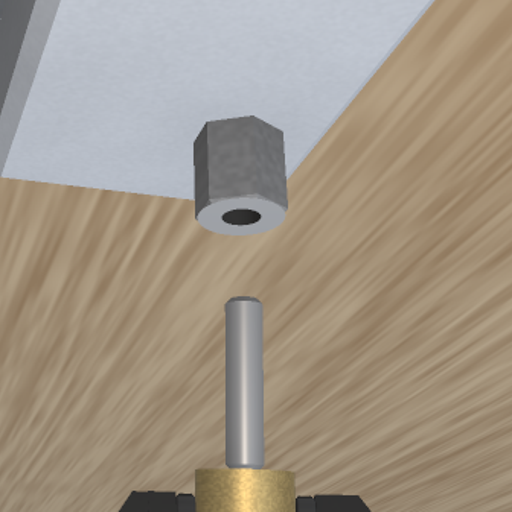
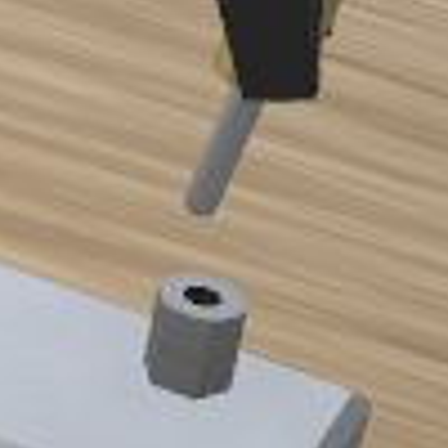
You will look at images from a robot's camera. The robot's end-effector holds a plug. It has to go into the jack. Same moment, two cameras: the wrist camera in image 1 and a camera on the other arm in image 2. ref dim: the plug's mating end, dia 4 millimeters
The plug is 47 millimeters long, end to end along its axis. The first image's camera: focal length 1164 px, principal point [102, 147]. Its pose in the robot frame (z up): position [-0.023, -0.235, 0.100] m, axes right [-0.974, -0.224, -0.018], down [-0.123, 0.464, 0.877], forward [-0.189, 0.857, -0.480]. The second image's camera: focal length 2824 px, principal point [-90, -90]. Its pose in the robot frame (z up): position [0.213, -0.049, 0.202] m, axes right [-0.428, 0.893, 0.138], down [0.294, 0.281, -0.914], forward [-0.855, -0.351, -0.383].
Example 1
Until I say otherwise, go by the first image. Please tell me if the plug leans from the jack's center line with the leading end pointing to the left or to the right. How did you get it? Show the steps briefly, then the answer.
Leading end at [243, 298]
20 mm back along its center line: [244, 491]
If it were straight, that would be at [251, 486]
The difference has a component of 7.2 px to the left
At about 9.94 px/mm, that's 7.2 / 9.94 = 0.7 mm
Its tail end leans asin(0.7 / 20) = 2° that way, so its leading end points to the right
Answer: Right
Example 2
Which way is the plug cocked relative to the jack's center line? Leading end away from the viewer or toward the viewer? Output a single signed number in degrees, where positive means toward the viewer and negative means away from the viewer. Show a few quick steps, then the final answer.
If it were straight, the plug would be seen about 69° from end-on
It's seen about 80° from end-on
Its tail end leans 80 - 69 = 11° away from the viewer, so its leading end points toward the viewer
Answer: 11
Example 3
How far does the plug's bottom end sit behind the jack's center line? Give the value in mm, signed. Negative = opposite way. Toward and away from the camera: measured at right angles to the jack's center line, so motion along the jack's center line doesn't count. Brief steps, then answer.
The first image: leading end at [243, 298], jack at [241, 217]
The second image: leading end at [197, 209], jack at [202, 296]
Let g be the gap along the axis, d the offset away from the first image's camera, and s the offset to the right in the first image
s ≈ -0.1 mm
In the first image it looks 8.8 mm out along the axis: 0.91 g + 0.43 d = 8.8
In the second image it looks -2.6 mm across the axis (right is positive): 1.0 d - 0.1 s = -2.6
Solving: g = 10.9 mm, d = -2.6 mm
Answer: -2.6
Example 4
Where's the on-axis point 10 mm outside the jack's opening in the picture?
[244, 298]
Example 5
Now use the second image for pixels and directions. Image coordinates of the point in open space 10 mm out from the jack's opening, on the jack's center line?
[218, 220]
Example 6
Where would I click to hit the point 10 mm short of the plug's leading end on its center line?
[229, 136]
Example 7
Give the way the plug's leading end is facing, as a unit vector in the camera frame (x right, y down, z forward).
[-0.32, 0.85, 0.42]
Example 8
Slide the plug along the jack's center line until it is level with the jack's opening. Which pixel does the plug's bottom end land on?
[180, 293]
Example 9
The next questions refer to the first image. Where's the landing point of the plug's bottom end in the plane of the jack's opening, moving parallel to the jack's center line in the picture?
[239, 207]
